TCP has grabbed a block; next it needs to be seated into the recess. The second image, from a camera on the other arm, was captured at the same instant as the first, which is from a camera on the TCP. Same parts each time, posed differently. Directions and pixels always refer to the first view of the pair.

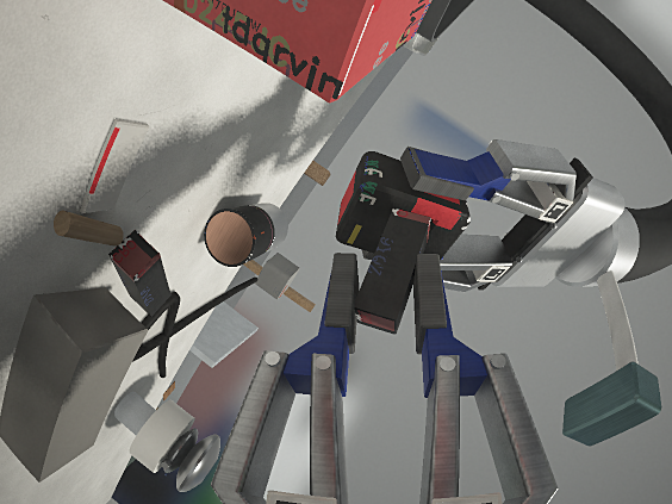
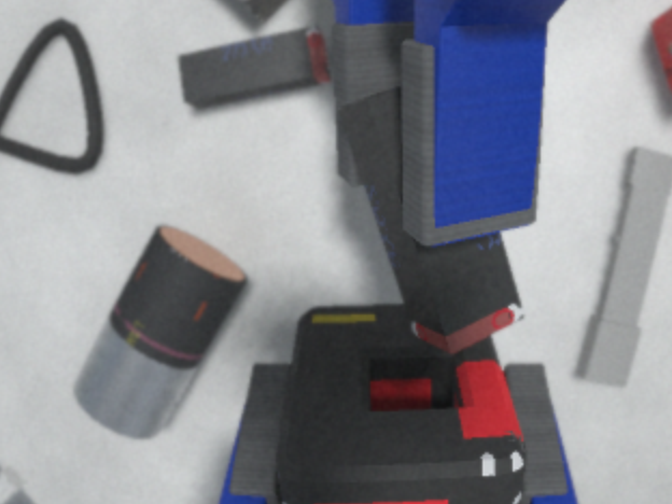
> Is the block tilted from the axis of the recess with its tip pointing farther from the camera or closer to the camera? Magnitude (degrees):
Closer, 9 deg

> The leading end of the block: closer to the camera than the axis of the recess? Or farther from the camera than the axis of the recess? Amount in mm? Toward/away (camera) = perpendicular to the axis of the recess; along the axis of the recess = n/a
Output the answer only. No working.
Closer, 11 mm

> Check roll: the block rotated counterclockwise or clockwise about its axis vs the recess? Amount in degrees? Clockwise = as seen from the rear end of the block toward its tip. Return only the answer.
Counterclockwise, 23 deg

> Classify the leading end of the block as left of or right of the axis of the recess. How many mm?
Right, 1 mm

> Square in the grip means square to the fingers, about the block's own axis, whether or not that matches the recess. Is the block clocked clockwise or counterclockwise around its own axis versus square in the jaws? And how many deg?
Counterclockwise, 2 deg
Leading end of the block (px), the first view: (411, 223)
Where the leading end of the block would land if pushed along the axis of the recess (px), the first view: (410, 210)

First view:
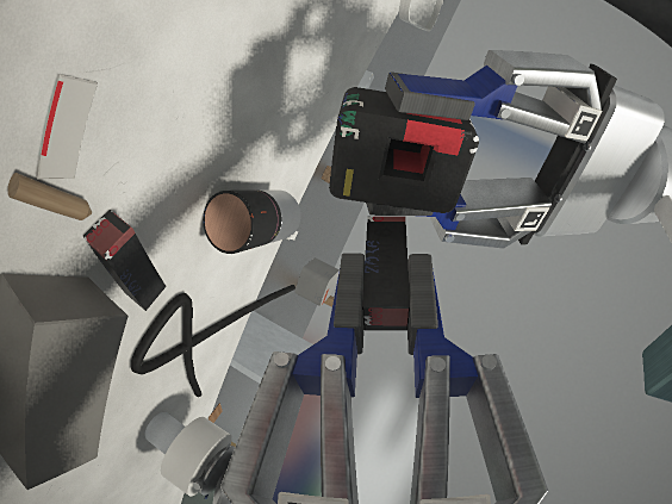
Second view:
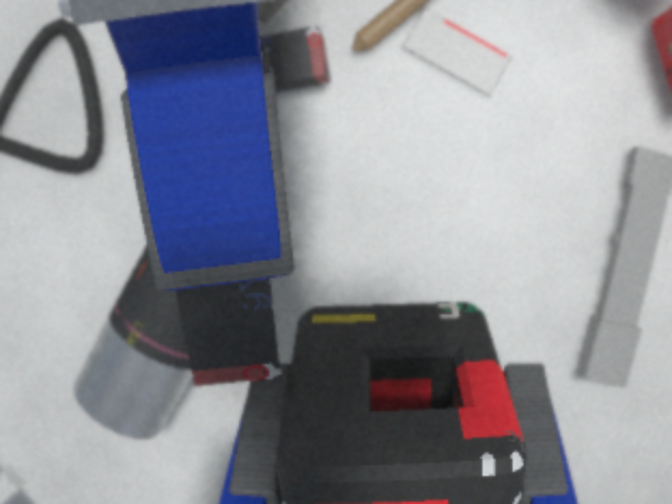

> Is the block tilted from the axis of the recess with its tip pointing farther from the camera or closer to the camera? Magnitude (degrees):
0 deg

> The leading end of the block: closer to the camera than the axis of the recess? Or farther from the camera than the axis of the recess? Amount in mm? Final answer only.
Farther, 32 mm

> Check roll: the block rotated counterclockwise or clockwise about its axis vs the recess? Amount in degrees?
Counterclockwise, 10 deg

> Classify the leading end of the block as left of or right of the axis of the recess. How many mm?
Left, 10 mm

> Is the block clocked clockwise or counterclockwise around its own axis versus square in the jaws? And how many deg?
0 deg
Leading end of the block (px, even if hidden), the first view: (386, 229)
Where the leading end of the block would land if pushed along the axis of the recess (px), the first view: (386, 224)

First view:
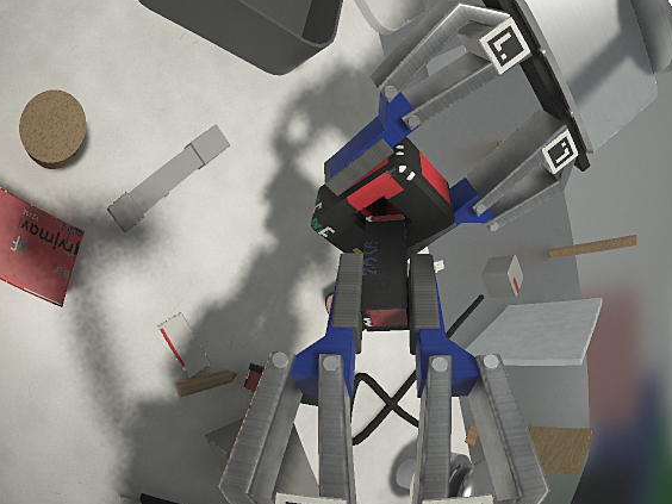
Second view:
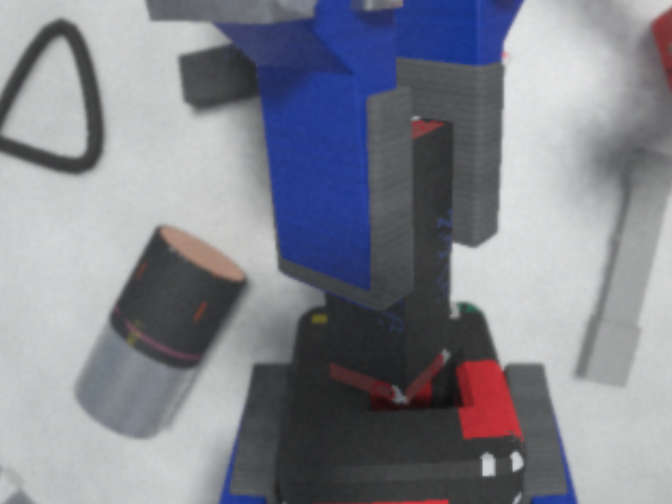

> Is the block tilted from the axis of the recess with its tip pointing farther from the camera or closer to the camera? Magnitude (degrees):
0 deg

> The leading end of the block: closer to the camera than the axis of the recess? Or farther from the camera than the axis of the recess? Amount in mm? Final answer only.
Farther, 3 mm

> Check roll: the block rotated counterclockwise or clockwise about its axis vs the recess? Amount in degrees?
Clockwise, 34 deg

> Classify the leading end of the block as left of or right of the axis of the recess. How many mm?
Right, 3 mm

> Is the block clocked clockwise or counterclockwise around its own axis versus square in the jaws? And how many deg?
Counterclockwise, 6 deg
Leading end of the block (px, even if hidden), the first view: (386, 228)
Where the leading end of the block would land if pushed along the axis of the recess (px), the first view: (386, 225)

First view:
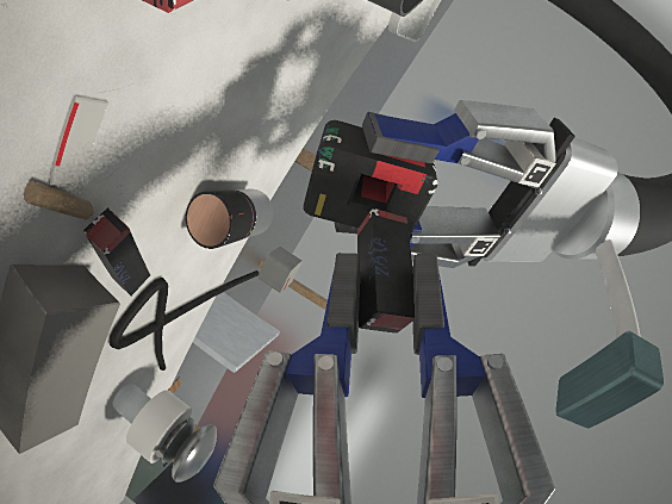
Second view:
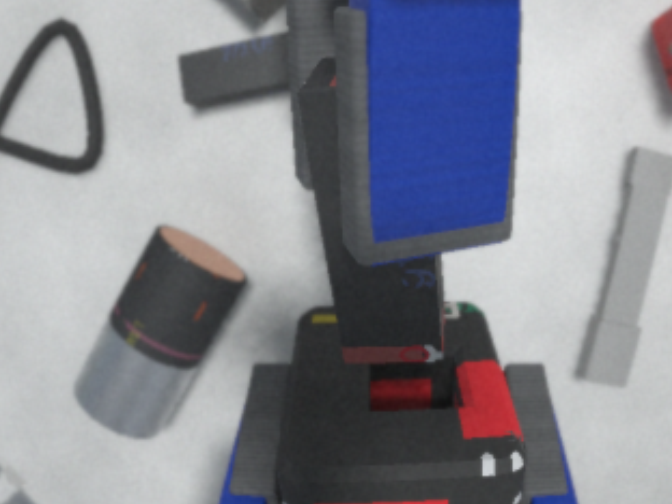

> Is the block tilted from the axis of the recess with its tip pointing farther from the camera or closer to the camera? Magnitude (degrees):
Closer, 6 deg

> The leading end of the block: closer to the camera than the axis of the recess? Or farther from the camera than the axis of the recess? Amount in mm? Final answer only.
Farther, 4 mm

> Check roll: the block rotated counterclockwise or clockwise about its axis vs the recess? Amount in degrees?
Clockwise, 7 deg

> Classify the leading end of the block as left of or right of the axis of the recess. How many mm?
Right, 4 mm

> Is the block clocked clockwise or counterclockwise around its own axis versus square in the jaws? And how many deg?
Clockwise, 26 deg
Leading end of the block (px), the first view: (381, 223)
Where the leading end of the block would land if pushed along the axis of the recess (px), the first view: (382, 203)
